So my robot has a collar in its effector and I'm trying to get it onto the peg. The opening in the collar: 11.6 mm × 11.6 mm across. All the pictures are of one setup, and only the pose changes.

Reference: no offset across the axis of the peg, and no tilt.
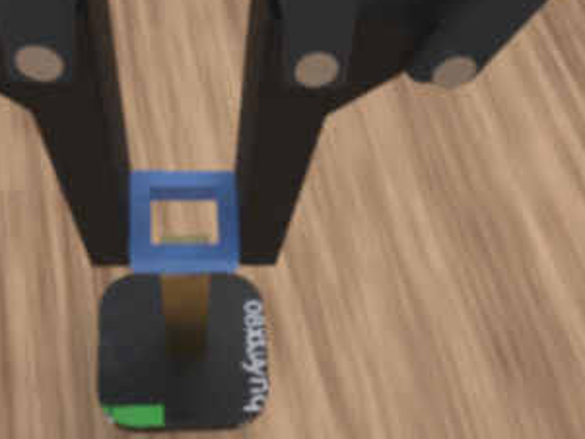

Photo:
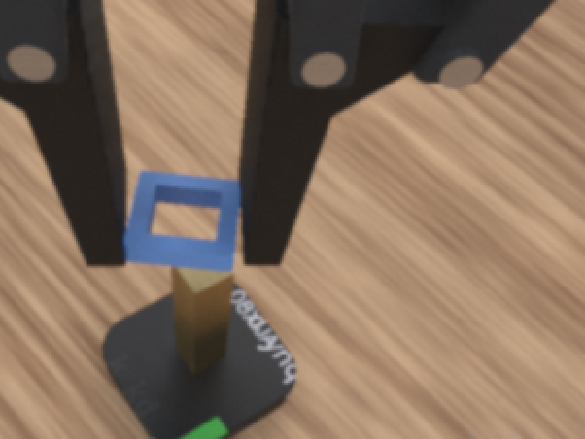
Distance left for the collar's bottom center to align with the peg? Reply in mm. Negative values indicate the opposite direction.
-3.3

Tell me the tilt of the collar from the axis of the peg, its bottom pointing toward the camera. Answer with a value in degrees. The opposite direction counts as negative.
+7.8

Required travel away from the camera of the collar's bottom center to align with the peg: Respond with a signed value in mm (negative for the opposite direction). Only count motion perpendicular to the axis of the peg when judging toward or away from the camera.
+2.2
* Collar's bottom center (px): (185, 229)
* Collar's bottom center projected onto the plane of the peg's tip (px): (186, 275)

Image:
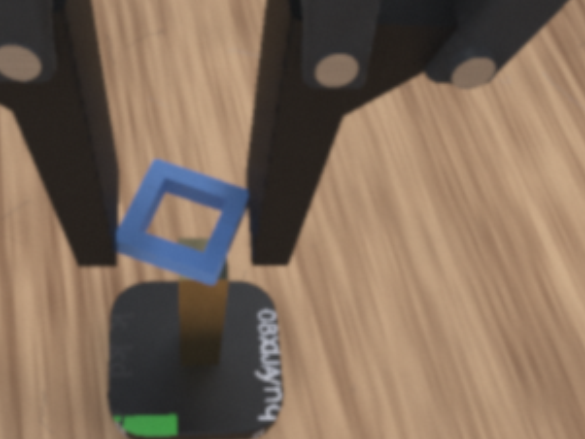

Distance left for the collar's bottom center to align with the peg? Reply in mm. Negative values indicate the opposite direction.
-3.5

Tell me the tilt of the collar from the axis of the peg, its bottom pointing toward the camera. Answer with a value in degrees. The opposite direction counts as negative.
-1.9

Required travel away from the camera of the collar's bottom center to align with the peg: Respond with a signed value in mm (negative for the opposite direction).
-1.7
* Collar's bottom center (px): (184, 228)
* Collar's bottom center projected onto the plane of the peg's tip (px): (184, 250)

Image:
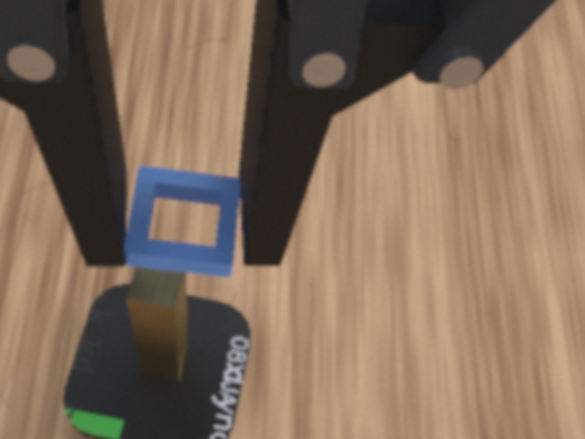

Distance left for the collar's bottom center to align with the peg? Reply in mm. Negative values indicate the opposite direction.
+5.5

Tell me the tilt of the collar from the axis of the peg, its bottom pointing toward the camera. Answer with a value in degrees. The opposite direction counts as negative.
+1.2

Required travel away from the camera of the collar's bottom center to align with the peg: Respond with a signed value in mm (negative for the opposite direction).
-4.5
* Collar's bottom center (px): (184, 228)
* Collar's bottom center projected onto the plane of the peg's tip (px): (184, 260)

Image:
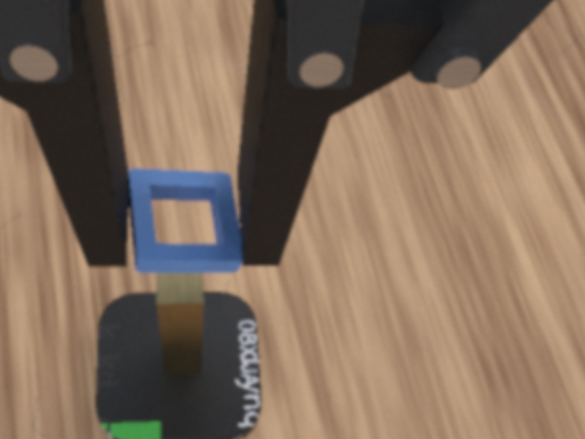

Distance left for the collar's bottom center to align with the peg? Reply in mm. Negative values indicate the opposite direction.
+0.8

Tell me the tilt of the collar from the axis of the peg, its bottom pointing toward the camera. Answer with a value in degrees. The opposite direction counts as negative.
+0.1

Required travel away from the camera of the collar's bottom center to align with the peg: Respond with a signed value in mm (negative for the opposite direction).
-1.7
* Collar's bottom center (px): (182, 228)
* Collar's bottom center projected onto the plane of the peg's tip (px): (183, 275)

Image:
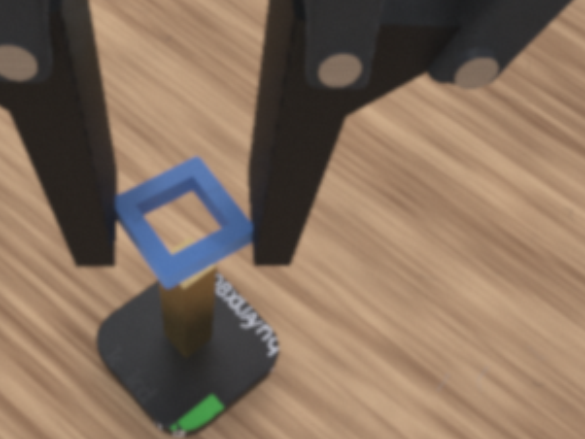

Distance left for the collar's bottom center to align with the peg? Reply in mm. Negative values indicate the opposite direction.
-0.7

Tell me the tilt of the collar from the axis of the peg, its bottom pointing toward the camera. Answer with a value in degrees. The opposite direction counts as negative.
0.0

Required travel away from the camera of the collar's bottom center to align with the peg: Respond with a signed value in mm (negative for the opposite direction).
+7.8
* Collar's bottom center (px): (182, 228)
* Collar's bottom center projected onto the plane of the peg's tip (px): (184, 294)

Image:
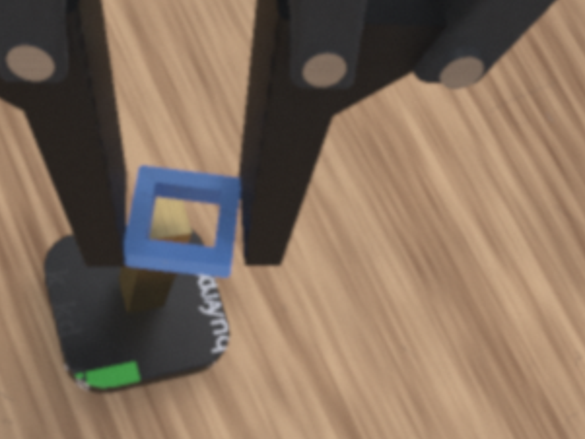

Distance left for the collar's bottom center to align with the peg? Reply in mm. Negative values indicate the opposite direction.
+4.5

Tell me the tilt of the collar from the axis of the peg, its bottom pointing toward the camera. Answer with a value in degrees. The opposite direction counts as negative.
+2.3

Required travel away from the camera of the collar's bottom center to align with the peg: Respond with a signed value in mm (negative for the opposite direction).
+6.4
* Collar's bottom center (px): (184, 228)
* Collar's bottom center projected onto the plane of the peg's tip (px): (176, 250)
